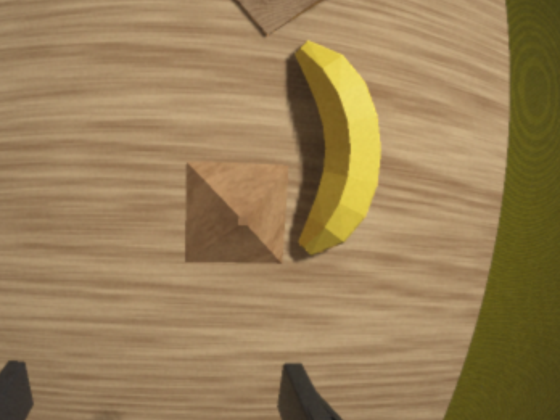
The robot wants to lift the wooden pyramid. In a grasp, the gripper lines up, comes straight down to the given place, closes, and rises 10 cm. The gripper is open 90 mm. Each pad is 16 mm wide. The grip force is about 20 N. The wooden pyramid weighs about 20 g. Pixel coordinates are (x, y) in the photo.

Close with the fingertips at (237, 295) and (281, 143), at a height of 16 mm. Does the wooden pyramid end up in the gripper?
No.
